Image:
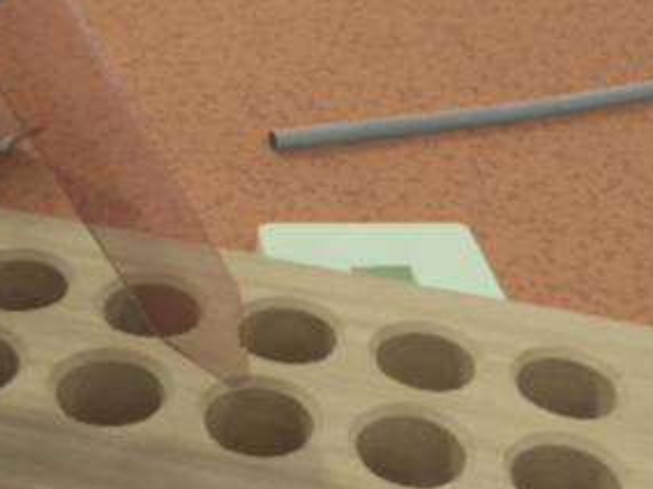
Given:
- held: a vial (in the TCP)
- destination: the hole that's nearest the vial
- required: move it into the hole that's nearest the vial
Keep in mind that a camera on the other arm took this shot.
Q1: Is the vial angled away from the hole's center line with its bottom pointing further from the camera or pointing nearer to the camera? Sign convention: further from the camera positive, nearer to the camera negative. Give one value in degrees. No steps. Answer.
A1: -10
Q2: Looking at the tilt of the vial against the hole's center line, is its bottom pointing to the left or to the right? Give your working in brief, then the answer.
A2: Bottom at (240, 381)
30 mm back along its center line: (103, 157)
If it were straight, that would be at (259, 143)
The difference has a component of 159.7 px to the left
At about 9.65 px/mm, that's 159.7 / 9.65 = 16.5 mm
Its rear end leans asin(16.5 / 30) = 33° that way, so its bottom points to the right
=> right
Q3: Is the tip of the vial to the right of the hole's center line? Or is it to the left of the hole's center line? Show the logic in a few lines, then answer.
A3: Bottom at (240, 381), hole at (259, 414)
Gap along the axis ≈ 4.5 mm
Pushed straight in, it lands at (238, 410)
Its miss has a component of 21.9 px to the left
Scale that way ≈ 8.1 px/mm
Offset = 21.9 / 8.1 = 2.7 mm
=> left
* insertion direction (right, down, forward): [-0.09, 0.71, 0.70]
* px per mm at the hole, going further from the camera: 5.1
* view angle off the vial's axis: 68°
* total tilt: 35°
